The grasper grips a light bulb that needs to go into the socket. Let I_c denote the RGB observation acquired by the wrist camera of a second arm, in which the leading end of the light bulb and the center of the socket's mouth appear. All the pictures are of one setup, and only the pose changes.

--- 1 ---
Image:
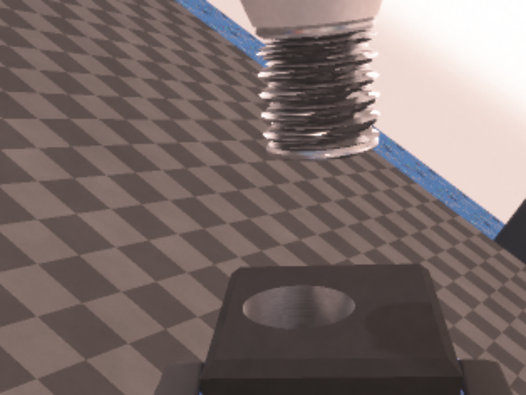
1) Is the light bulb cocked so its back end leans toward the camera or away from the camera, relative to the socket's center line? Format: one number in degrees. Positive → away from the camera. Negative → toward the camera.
0.4
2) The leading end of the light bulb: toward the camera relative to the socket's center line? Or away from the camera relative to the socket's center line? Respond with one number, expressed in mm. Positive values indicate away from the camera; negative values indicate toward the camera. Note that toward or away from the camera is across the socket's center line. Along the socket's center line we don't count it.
-2
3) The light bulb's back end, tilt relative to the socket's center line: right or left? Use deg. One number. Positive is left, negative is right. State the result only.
2.8
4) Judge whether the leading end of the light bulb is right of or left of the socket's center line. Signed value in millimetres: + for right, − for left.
4

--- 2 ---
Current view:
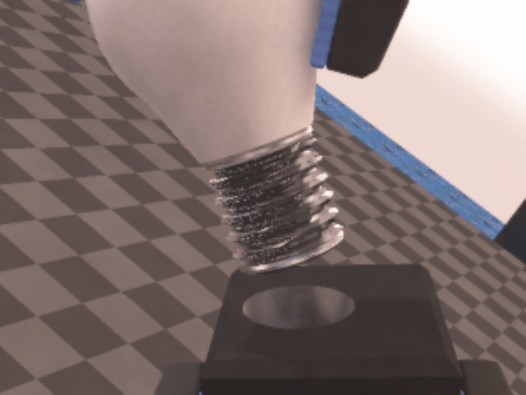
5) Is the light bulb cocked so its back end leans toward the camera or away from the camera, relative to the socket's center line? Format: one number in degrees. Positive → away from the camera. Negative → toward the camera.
5.9
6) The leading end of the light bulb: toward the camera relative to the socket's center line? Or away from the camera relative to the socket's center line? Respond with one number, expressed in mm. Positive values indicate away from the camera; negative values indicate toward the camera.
-6
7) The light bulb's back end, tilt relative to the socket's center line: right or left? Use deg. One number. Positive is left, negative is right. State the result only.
16.1
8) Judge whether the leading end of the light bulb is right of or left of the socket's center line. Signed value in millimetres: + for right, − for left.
-1

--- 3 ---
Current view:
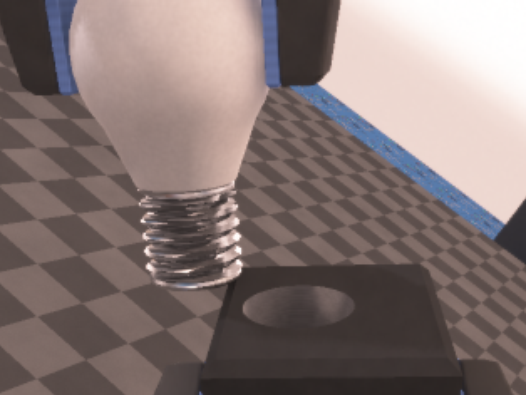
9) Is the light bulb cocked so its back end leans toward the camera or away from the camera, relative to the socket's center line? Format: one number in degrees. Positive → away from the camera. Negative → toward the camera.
2.2
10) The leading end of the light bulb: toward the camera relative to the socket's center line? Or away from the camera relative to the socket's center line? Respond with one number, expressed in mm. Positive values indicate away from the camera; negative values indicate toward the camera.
15
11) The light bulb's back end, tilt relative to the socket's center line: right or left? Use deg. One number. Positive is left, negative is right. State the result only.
0.6
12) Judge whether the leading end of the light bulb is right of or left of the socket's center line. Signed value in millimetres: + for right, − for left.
-17

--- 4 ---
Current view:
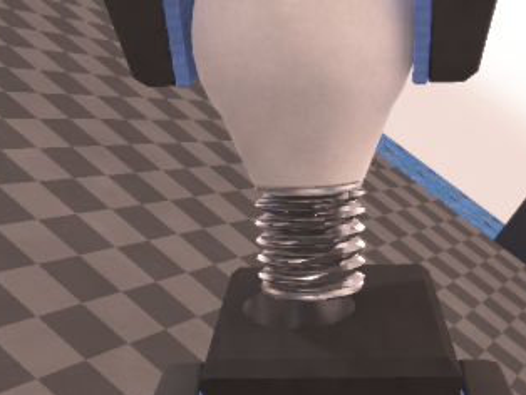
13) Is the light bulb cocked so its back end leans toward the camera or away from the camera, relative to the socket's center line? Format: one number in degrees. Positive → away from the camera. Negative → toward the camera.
6.9
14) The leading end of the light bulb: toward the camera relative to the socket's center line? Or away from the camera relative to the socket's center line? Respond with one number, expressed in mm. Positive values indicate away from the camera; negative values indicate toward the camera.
-1
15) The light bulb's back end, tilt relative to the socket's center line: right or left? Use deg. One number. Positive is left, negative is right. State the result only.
0.7
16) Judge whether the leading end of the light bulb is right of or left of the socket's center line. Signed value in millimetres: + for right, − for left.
2
